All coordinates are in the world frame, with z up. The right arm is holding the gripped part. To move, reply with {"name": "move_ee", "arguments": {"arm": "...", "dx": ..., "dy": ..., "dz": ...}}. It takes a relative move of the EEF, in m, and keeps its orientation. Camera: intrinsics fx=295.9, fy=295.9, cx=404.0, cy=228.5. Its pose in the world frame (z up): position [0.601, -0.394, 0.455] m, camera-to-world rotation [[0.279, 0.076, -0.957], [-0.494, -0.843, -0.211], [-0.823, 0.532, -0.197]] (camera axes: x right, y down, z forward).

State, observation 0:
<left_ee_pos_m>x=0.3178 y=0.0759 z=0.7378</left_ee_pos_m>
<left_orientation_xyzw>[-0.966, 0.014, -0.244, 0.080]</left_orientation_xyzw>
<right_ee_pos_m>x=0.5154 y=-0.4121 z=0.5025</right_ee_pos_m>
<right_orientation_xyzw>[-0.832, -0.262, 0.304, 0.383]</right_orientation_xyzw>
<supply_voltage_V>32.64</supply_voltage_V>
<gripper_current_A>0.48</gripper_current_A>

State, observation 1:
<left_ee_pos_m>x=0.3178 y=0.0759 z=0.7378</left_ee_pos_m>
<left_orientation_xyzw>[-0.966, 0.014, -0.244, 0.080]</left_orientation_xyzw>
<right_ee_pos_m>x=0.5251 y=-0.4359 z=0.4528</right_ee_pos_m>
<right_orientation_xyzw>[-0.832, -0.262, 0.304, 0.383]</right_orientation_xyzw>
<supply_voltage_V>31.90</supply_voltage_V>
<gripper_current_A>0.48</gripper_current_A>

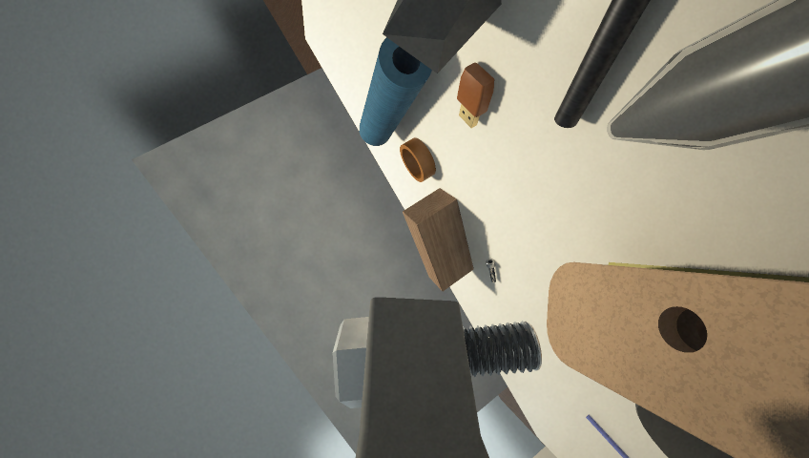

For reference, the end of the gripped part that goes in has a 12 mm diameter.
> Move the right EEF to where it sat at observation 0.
{"name": "move_ee", "arguments": {"arm": "right", "dx": -0.0097, "dy": 0.0238, "dz": 0.0497}}

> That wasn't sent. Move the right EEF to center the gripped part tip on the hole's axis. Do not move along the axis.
{"name": "move_ee", "arguments": {"arm": "right", "dx": -0.0003, "dy": 0.0046, "dz": -0.0036}}

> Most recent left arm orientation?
[-0.966, 0.014, -0.244, 0.080]

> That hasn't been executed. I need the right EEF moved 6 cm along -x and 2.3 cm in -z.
{"name": "move_ee", "arguments": {"arm": "right", "dx": -0.0600, "dy": 0.0000, "dz": -0.0230}}
